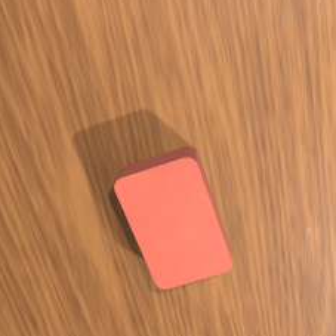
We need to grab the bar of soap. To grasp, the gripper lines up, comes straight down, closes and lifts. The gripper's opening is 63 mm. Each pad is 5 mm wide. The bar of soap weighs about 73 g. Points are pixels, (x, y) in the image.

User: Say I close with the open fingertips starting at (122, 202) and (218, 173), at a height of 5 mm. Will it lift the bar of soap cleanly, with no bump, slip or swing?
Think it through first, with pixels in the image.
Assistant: Way in: clear.
The fingers overlap it by 18 mm from their tips.
Width at the pads: 50 mm
Once gripped, the pads press on it head-on.
Weight: about 73 g
Center of mass: (176, 219), 19 mm horizontally from the middle of where it's gripped
The pads can hold that.
Answer: Yes
